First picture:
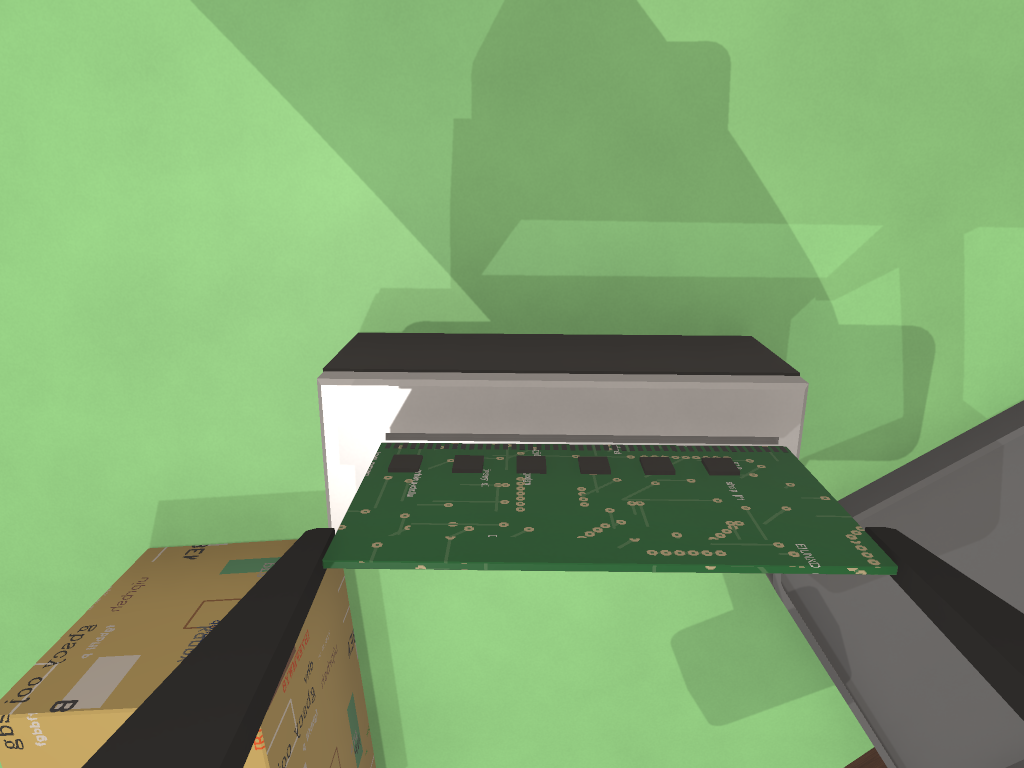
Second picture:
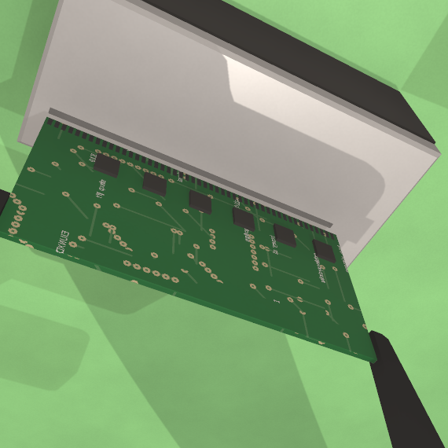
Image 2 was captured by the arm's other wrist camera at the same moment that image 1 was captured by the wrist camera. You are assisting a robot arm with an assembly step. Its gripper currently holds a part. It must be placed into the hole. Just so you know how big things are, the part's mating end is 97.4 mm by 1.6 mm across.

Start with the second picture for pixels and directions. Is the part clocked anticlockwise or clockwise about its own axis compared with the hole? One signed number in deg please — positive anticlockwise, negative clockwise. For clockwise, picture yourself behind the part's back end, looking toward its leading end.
0.0

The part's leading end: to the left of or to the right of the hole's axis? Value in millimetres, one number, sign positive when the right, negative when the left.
0.0
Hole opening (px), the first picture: (581, 438)
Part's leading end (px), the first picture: (583, 447)
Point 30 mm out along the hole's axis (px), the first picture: (591, 490)
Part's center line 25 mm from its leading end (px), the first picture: (592, 492)
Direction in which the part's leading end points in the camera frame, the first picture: [0.01, -0.29, 0.96]
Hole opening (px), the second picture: (201, 172)
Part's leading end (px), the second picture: (201, 182)
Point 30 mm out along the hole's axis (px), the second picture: (203, 228)
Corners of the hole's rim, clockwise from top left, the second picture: (57, 110), (328, 221), (324, 226), (55, 116)
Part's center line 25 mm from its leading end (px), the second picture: (203, 230)
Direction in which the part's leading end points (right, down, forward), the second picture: [-0.02, -0.63, 0.78]
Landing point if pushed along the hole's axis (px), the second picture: (201, 172)
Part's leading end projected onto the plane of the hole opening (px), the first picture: (581, 438)
